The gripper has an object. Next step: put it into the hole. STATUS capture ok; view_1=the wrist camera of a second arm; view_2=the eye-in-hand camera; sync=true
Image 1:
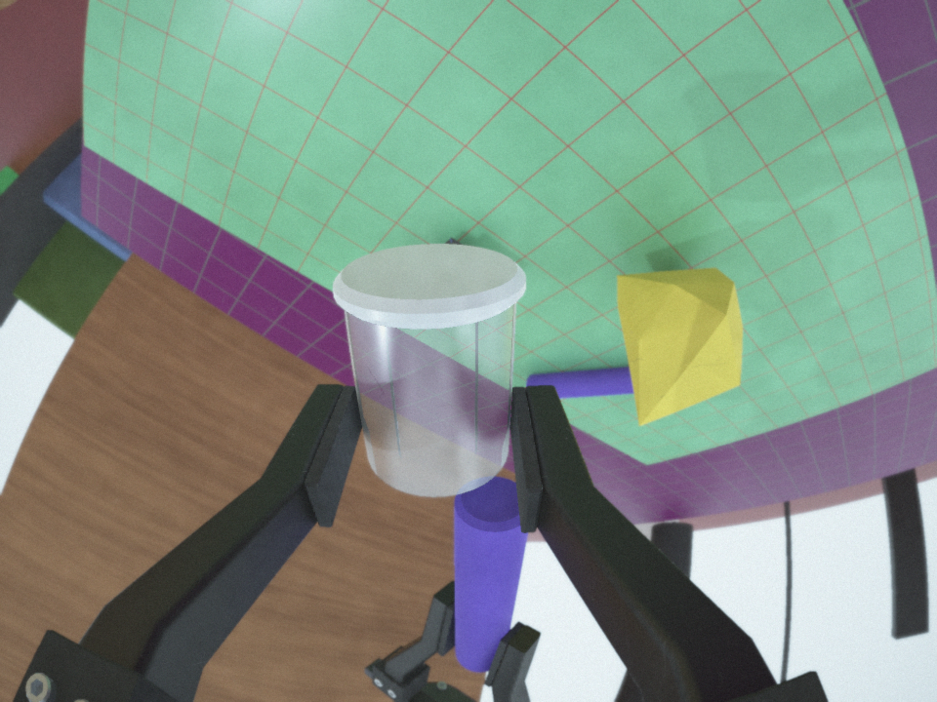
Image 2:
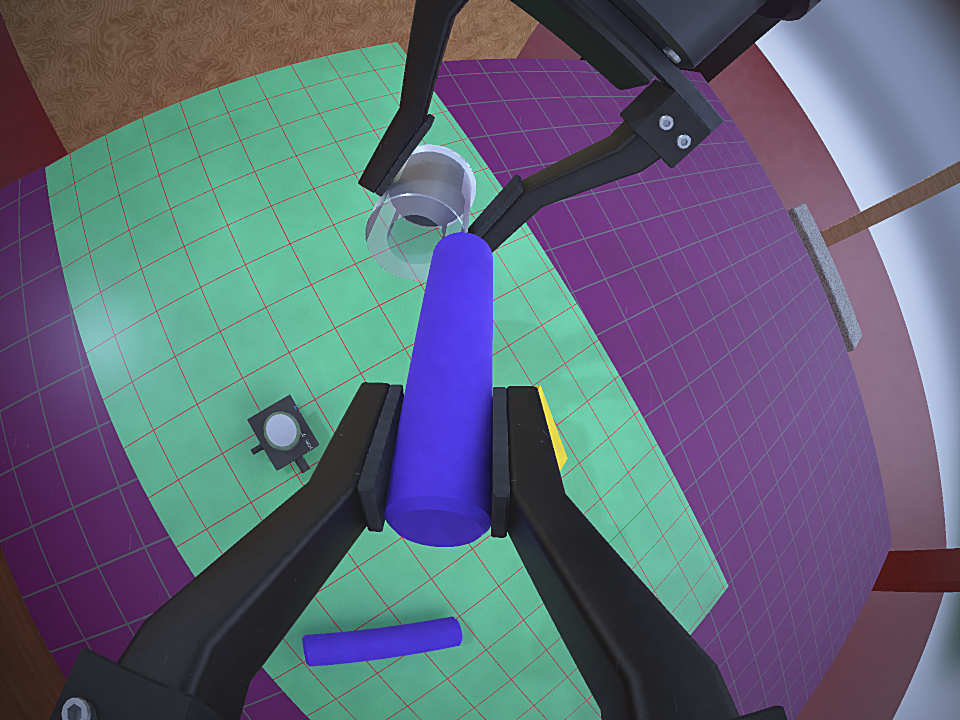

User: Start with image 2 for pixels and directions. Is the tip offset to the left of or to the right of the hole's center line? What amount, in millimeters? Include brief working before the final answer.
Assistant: Tip at [462, 256], hole at [415, 240]
Gap along the axis ≈ 7.8 mm
Pushed straight in, it lands at [464, 242]
Its miss has a component of 48.8 px to the right
Scale that way ≈ 3.29 px/mm
Offset = 48.8 / 3.29 = 14.8 mm
Final answer: 14.8 mm right
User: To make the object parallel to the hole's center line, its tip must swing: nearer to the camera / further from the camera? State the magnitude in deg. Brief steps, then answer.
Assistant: Tip at [462, 256]
50 mm back along its center line: [449, 382]
If it were straight, that would be at [449, 389]
The difference has a component of 6.7 px nearer to the camera
At about 3.19 px/mm, that's 6.7 / 3.19 = 2.1 mm
Its tail end leans asin(2.1 / 50) = 2° that way, so its tip points further from the camera
Final answer: 2° nearer
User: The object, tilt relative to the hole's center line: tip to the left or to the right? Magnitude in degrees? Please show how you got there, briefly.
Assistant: Tip at [462, 256]
50 mm back along its center line: [449, 382]
If it were straight, that would be at [449, 389]
The difference has a component of 1.4 px to the left
At about 4.86 px/mm, that's 1.4 / 4.86 = 0.3 mm
Its tail end leans asin(0.3 / 50) = 0° that way
Final answer: 0°
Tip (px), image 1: [493, 498]
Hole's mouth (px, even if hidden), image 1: [437, 446]
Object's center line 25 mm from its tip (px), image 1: [488, 563]
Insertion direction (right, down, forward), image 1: [0.00, -0.89, -0.47]
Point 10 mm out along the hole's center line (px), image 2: [410, 258]
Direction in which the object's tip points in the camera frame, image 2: [0.02, -0.67, 0.74]
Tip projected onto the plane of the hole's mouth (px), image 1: [495, 473]
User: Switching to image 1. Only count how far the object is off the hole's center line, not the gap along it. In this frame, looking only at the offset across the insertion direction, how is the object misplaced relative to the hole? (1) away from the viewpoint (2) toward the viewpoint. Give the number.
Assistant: 2
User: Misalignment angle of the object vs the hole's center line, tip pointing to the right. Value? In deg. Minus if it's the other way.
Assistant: 1
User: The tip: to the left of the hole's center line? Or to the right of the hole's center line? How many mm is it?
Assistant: 12.2 mm right
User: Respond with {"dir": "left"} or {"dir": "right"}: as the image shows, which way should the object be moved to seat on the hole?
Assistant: {"dir": "left"}
